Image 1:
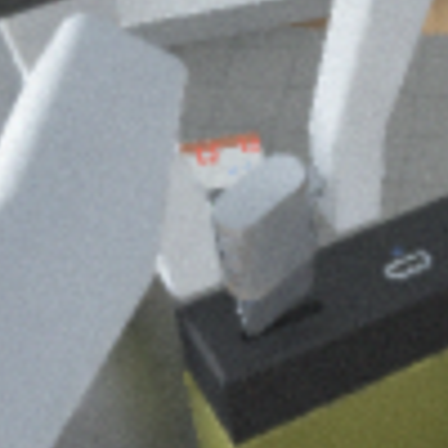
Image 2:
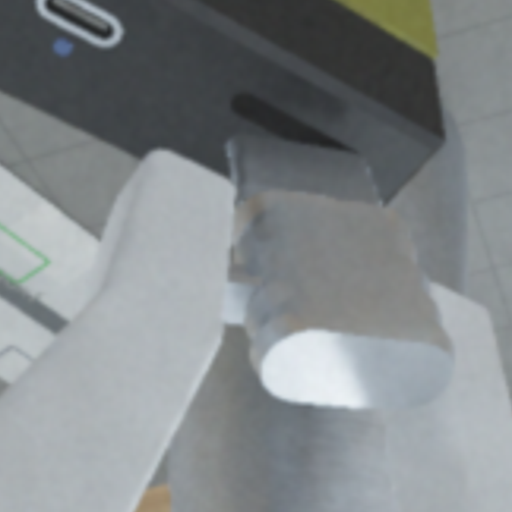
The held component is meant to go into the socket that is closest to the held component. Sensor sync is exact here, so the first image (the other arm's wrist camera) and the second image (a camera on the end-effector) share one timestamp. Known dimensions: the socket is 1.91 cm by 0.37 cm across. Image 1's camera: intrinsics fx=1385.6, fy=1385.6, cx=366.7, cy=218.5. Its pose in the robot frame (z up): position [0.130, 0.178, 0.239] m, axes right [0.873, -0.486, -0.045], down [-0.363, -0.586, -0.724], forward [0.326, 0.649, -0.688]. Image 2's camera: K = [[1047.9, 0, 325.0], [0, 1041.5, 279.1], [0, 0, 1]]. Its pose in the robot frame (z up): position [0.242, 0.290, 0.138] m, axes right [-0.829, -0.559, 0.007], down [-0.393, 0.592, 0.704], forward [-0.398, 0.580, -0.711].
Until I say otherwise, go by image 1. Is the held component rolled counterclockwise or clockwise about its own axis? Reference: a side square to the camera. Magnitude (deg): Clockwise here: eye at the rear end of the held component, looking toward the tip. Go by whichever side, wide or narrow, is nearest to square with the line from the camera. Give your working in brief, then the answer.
Across its tip, its midline runs from [249, 333] to [309, 281]
Square to the camera, that would run from [238, 315] to [321, 299]
So it's rolled about 35° counterclockwise
=> counterclockwise, 35°
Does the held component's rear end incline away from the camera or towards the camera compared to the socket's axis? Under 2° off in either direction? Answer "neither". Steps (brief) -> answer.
Tip at [279, 307]
30 mm back along its center line: [264, 221]
If it were straight, that would be at [265, 198]
The difference has a component of 20.0 px towards the camera
At about 3.64 px/mm, that's 20.0 / 3.64 = 5.5 mm
Its rear end leans asin(5.5 / 30) = 11° that way, so its tip points away from the camera
=> towards
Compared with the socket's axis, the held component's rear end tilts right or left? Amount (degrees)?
left, 2°
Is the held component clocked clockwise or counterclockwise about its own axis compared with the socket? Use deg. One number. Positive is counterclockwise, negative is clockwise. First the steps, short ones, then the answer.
Across its tip, its midline runs from [249, 333] to [309, 281]
Matched to the socket, that would run from [242, 326] to [316, 289]
So it's rolled about 16° counterclockwise
=> 16
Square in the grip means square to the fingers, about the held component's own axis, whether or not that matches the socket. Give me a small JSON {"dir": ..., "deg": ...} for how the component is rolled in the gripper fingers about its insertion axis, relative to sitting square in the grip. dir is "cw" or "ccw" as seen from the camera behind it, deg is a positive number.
{"dir": "ccw", "deg": 16}
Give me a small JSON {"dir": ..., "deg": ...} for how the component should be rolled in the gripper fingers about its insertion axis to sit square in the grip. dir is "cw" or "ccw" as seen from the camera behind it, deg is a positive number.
{"dir": "cw", "deg": 16}
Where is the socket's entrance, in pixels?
[281, 320]
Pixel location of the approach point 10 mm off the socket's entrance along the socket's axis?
[277, 287]
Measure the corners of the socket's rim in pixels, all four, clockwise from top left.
[236, 333], [318, 297], [326, 308], [244, 344]
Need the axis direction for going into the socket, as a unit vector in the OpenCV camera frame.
[0.04, 0.72, 0.69]
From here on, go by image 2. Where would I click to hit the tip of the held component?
[297, 152]
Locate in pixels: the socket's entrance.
[297, 133]
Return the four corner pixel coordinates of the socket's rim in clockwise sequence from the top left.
[241, 88], [366, 155], [349, 174], [226, 109]
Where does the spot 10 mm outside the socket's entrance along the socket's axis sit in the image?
[296, 182]
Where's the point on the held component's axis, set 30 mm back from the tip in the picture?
[341, 309]
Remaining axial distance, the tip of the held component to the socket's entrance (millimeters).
4.0 mm
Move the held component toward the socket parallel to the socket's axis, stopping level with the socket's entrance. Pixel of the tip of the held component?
[297, 133]
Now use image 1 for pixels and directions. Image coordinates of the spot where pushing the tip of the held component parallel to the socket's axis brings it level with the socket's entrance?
[281, 320]
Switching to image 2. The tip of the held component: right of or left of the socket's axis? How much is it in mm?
0.0 mm
